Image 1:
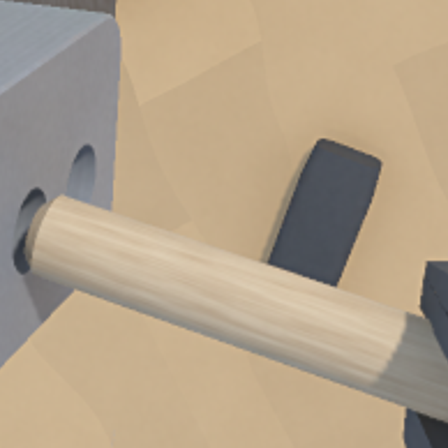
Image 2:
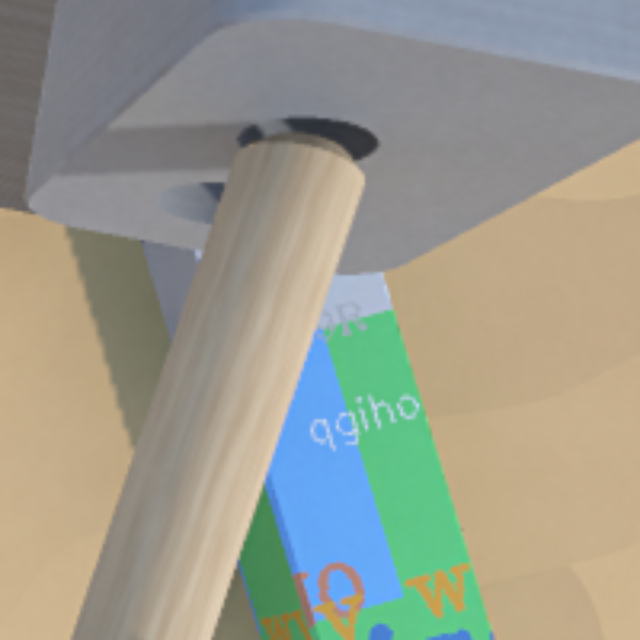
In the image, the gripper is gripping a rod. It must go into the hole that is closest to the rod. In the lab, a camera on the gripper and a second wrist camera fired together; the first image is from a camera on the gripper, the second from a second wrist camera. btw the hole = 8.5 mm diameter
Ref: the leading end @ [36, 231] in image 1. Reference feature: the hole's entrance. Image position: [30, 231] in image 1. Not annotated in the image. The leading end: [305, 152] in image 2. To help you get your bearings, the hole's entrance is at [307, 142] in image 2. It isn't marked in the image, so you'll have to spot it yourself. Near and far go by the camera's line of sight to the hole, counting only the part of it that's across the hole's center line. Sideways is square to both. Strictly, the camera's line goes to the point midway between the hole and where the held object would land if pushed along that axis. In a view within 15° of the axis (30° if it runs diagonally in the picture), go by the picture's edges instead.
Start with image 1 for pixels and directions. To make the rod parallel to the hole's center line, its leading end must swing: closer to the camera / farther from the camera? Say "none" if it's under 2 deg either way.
Farther

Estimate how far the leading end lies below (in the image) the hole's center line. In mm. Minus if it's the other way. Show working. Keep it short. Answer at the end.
Leading end at [36, 231], hole at [30, 231]
Gap along the axis ≈ 0.6 mm
Pushed straight in, it lands at [30, 230]
Its miss has a component of 1.2 px up in the image
Scale that way ≈ 10.47 px/mm
Offset = 1.2 / 10.47 = 0.1 mm
So: -0.1

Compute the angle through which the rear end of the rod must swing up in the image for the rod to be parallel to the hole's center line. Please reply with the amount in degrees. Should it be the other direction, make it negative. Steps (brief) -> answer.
Leading end at [36, 231]
30 mm back along its center line: [339, 336]
If it were straight, that would be at [350, 290]
The difference has a component of 47.9 px down in the image
At about 11.24 px/mm, that's 47.9 / 11.24 = 4.3 mm
Its rear end leans asin(4.3 / 30) = 8° that way, so its leading end points up in the image
So: 8

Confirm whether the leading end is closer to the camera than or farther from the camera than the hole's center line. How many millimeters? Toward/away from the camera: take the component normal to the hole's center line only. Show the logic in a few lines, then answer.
Image 1: leading end at [36, 231], hole at [30, 231]
Image 2: leading end at [305, 152], hole at [307, 142]
Let g be the gap along the axis, d the offset away from image 1's camera, and s the offset downward in image 1
s ≈ -0.1 mm
In image 1 it looks 0.6 mm out along the axis: 0.94 g + 0.35 d = 0.6
In image 2 it looks 0.0 mm across the axis (right is positive): -0.73 d - 0.68 s = 0.0
Solving: g = 0.6 mm, d = 0.1 mm
So: Farther, 0.1 mm

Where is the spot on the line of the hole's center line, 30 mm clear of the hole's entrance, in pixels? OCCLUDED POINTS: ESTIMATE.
[342, 290]

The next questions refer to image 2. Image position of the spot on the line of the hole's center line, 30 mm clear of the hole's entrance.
[234, 598]

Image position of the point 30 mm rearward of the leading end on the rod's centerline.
[157, 588]

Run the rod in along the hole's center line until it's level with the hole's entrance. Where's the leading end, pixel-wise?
[306, 143]
